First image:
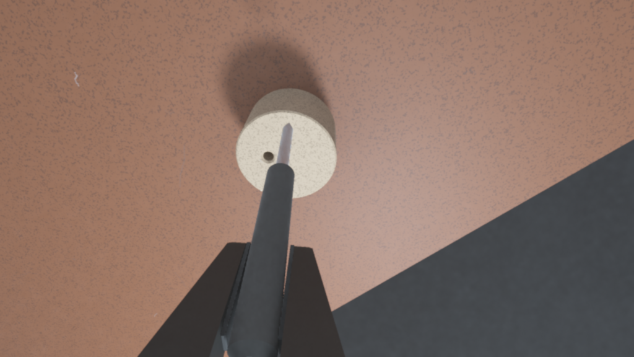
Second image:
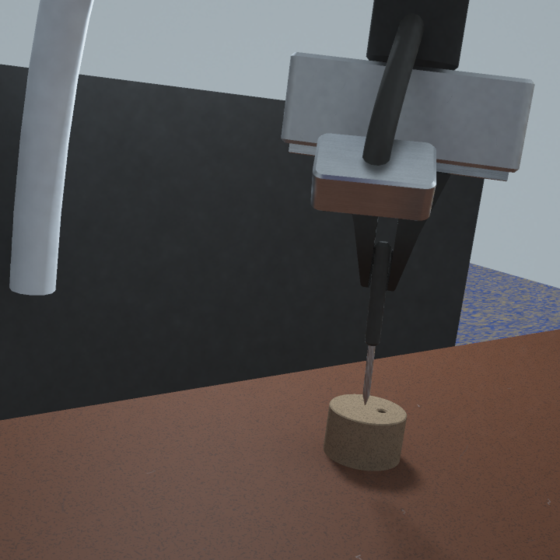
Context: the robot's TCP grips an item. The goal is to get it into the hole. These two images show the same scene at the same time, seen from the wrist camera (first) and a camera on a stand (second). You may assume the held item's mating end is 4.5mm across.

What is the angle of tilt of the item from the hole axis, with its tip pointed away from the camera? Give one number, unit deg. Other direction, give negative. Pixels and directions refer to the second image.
0
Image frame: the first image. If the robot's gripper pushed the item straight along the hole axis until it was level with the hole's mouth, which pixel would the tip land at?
(291, 113)
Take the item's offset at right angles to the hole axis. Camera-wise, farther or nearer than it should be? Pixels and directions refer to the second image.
Nearer
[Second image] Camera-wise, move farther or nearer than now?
Farther
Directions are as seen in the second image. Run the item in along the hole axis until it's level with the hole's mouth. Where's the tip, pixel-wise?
(362, 421)
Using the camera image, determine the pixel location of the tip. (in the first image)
(288, 123)
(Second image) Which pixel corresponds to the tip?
(365, 405)
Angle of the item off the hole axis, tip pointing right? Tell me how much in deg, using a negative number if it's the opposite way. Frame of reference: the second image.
+2
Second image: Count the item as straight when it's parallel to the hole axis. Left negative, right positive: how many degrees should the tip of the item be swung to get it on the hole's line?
-2°
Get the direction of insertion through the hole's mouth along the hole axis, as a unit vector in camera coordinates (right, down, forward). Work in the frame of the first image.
[0.03, -0.55, 0.83]
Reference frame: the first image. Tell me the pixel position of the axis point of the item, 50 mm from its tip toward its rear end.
(278, 189)
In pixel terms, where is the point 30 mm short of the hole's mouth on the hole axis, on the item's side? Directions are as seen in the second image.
(388, 367)
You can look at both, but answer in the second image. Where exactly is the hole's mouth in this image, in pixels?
(381, 410)
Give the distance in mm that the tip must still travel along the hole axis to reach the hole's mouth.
11.2 mm
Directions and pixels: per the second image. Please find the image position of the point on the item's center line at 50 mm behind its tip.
(373, 328)
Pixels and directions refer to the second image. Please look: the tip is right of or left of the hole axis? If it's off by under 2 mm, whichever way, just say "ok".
left
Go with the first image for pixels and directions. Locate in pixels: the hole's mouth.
(268, 157)
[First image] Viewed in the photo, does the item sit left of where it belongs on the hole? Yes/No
No
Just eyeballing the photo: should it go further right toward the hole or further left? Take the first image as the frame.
It should go further left.
